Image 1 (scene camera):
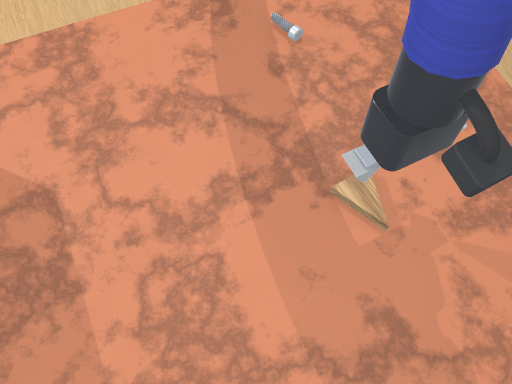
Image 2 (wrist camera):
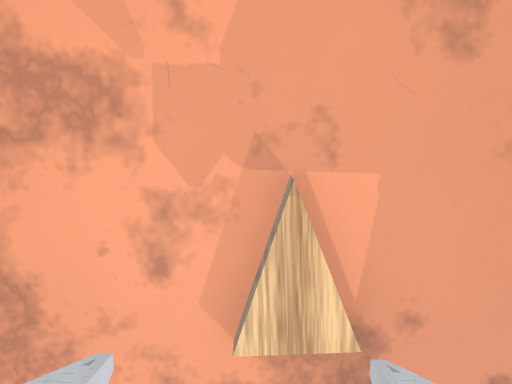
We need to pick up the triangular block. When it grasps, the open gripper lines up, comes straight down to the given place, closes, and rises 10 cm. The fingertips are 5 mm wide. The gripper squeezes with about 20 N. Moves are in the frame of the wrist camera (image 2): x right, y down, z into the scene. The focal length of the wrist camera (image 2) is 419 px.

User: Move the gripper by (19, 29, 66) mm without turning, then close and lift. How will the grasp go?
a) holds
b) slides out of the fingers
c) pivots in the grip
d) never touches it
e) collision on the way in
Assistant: d

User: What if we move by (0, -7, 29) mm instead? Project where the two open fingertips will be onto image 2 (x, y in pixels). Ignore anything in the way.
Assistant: (144, 305) and (347, 310)

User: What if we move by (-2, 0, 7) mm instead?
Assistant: (114, 351) and (355, 356)

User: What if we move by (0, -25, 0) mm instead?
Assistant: (113, 264) and (370, 271)

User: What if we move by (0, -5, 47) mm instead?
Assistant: (157, 296) and (335, 301)

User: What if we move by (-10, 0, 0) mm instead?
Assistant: (72, 361) and (329, 367)

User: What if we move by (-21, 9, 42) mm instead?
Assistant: (95, 337) and (279, 341)
